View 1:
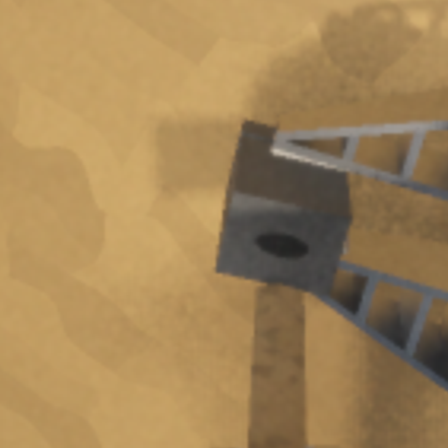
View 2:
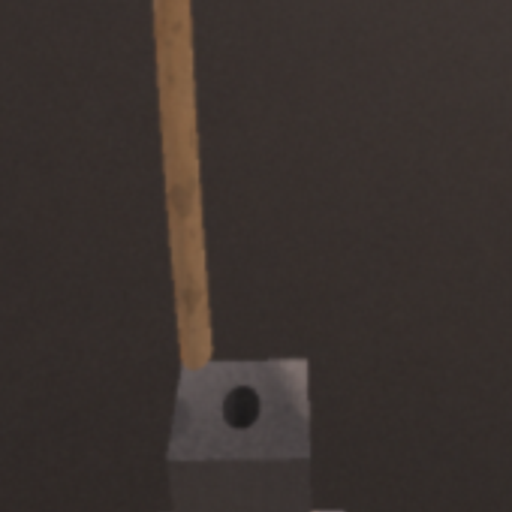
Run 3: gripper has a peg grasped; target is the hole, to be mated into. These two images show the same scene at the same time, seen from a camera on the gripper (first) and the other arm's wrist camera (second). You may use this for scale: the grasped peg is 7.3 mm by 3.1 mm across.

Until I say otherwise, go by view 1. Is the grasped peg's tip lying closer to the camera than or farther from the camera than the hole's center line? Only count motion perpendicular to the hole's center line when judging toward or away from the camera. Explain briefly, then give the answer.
View 1: tip at (280, 293), hole at (282, 245)
View 2: tip at (196, 351), hole at (241, 406)
Let g be the gap along the axis, d the offset away from view 1's camera, and s the offset to the right in view 1
s ≈ -0.2 mm
In view 1 it looks 7.2 mm out along the axis: 0.46 g + 0.89 d = 7.2
In view 2 it looks 5.9 mm out along the axis: 0.83 g - 0.08 d - 0.56 s = 5.9
Solving: g = 7.4 mm, d = 4.3 mm
Final answer: farther

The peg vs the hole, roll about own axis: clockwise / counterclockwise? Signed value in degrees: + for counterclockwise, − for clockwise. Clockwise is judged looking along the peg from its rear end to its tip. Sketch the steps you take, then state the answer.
Across its tip, its midline runs from (256, 288) to (303, 298)
Matched to the hole, that would run from (256, 288) to (303, 298)
So it's rolled about 0°
Final answer: 0

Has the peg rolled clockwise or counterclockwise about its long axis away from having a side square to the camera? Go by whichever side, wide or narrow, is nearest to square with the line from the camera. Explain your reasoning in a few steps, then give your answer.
Across its tip, its midline runs from (256, 288) to (303, 298)
Square to the camera, that would run from (256, 292) to (304, 294)
So it's rolled about 12° clockwise
Final answer: clockwise

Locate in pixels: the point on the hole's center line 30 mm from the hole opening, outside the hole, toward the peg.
(280, 353)

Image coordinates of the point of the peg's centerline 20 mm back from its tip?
(278, 369)

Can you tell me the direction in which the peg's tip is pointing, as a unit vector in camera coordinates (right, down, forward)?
[-0.10, -0.41, 0.90]

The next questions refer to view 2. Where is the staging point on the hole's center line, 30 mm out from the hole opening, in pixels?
(226, 136)

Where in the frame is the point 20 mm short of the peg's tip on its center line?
(181, 166)

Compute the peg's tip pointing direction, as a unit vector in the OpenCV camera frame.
[-0.01, 0.91, 0.42]

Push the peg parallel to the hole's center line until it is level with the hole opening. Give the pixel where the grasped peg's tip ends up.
(201, 411)

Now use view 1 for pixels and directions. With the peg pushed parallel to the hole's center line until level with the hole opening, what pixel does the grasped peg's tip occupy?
(280, 269)
